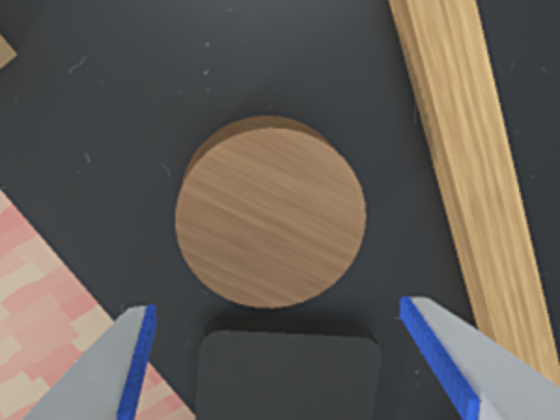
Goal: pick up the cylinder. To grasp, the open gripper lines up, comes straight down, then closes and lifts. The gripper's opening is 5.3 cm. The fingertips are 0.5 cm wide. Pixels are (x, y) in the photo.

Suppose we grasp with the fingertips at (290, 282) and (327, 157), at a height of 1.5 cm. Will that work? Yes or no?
No
